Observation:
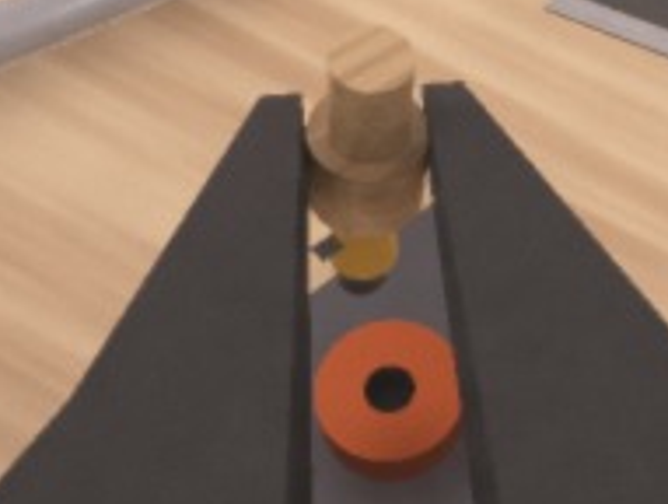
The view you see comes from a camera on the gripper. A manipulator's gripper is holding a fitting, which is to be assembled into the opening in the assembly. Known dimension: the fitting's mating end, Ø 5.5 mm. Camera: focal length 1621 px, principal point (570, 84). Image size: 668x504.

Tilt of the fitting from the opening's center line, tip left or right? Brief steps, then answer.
Tip at (360, 277)
30 mm back along its center line: (369, 111)
If it were straight, that would be at (334, 130)
The difference has a component of 37.8 px right
At about 10.79 px/mm, that's 37.8 / 10.79 = 3.5 mm
Its upper end leans asin(3.5 / 30) = 7° that way, so its tip points left
So: left
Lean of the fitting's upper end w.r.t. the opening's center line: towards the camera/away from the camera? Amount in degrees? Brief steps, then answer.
If it were straight, the fitting would be seen about 28° from end-on
It's seen about 31° from end-on
Its upper end leans 31 - 28 = 3° away from the camera, so its tip points towards the camera
So: away, 3 degrees
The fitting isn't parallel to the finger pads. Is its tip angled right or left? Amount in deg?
left, 4 degrees
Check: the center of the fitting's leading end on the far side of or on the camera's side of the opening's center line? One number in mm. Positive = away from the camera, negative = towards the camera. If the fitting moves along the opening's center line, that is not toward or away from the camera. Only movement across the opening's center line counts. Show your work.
Tip at (360, 277), opening at (389, 388)
Gap along the axis ≈ 25.8 mm
Pushed straight in, it lands at (378, 374)
Its miss has a component of 16.3 px away from the camera
Scale that way ≈ 7.64 px/mm
Offset = 16.3 / 7.64 = 2.1 mm
So: +2.1
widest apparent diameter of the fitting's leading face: 43 px
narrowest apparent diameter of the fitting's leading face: 36 px
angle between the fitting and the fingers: 61 degrees
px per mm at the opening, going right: 8.3
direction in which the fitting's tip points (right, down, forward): [-0.13, 0.61, 0.78]
